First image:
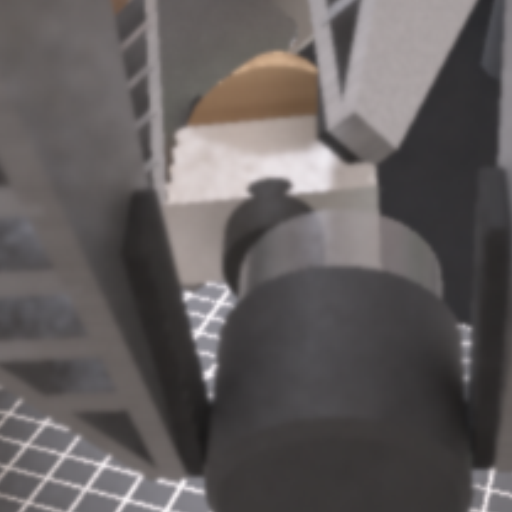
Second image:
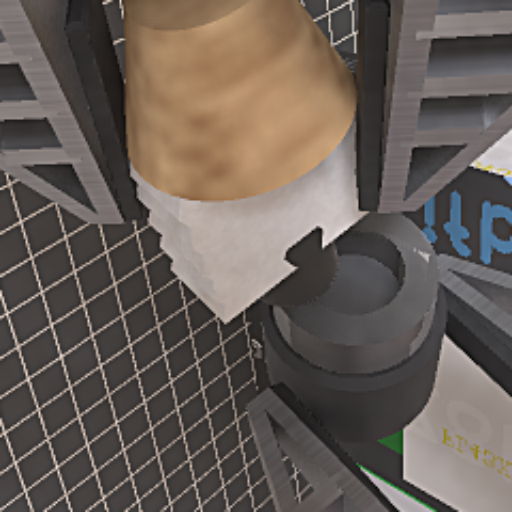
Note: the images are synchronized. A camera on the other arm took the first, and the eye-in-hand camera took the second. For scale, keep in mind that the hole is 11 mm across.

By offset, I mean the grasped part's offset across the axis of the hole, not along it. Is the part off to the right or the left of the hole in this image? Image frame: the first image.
The left
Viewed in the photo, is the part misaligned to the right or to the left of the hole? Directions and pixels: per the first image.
Left
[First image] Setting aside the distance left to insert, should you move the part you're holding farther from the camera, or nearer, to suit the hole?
Nearer
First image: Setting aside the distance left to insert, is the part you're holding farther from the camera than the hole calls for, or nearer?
Farther
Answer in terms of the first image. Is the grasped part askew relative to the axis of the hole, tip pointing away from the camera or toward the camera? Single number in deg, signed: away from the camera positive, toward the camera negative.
-12
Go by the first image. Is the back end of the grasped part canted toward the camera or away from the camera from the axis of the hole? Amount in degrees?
12° away
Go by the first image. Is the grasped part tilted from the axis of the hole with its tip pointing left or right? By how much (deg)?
1° right
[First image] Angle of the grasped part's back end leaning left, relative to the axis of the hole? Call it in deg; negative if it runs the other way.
1
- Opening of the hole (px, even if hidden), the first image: [340, 284]
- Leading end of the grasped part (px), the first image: [273, 270]
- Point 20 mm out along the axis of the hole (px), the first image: [341, 140]
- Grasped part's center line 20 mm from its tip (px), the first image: [276, 167]
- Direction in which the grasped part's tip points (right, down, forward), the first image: [-0.04, 0.67, -0.74]
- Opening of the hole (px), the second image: [353, 269]
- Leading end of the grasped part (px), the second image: [291, 269]
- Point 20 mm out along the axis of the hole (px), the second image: [356, 157]
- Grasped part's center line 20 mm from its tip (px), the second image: [245, 133]
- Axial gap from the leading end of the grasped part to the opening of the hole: 4 mm
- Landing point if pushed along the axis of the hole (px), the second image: [293, 290]
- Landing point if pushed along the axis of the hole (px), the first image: [270, 304]
